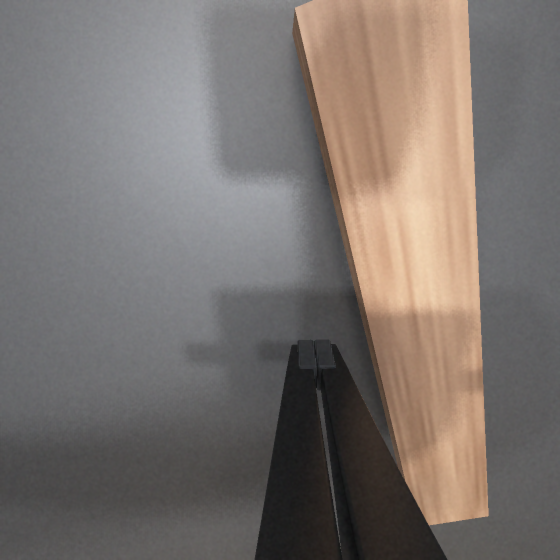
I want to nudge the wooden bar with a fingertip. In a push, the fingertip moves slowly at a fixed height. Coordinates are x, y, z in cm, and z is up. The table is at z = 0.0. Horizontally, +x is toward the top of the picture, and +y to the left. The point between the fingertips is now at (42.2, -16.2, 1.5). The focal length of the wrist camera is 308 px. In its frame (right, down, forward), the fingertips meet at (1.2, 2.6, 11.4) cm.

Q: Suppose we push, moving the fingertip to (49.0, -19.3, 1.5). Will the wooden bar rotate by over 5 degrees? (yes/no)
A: yes

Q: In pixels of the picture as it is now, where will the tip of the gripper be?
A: (435, 156)

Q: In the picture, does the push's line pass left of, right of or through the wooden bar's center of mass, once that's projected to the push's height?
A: Left of it

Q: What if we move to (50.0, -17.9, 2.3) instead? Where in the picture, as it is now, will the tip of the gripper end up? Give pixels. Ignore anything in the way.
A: (404, 110)

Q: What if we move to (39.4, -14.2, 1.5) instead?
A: (261, 405)

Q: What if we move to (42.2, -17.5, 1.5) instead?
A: (348, 351)

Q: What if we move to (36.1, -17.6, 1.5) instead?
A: (337, 456)
